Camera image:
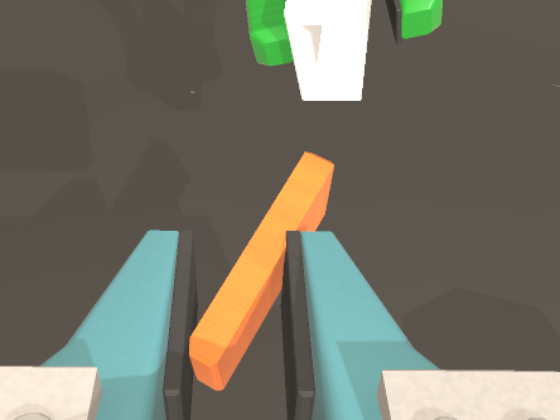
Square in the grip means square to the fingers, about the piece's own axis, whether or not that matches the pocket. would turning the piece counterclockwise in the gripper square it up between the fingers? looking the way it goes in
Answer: no
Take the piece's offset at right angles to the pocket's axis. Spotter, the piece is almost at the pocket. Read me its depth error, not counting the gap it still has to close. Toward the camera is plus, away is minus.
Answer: -5.8 mm
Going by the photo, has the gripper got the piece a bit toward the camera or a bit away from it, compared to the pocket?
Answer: A bit away from the camera, 5.8 mm.
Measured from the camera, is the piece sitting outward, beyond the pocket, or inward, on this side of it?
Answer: Outward
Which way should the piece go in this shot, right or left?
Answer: It should go left.
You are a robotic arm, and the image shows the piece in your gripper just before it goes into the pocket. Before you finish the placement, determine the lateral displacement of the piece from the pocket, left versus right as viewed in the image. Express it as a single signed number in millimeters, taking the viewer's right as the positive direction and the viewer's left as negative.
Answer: +1.5 mm
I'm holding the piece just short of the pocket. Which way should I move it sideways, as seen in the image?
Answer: Left.
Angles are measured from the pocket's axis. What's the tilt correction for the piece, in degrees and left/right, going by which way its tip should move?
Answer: 20° left
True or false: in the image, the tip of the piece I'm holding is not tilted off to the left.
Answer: True
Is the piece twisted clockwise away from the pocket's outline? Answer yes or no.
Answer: Yes
